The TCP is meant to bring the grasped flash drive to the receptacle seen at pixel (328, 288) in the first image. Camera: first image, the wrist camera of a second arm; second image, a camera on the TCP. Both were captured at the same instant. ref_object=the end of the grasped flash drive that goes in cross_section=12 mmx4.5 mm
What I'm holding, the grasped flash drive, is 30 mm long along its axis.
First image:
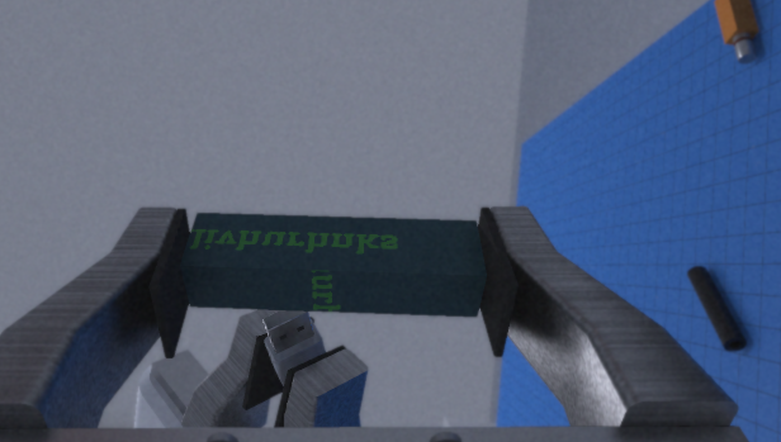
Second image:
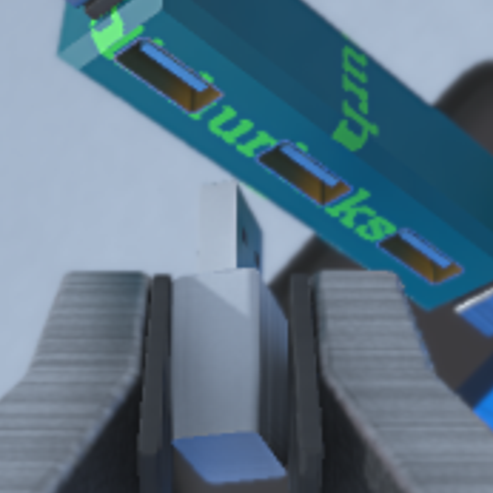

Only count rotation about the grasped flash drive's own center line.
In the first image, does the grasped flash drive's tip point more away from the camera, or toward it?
toward
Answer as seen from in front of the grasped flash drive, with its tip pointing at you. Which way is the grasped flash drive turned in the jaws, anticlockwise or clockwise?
clockwise
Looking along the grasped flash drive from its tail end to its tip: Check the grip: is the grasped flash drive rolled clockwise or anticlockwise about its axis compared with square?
anticlockwise
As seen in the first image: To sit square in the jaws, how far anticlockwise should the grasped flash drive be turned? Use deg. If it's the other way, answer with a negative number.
16
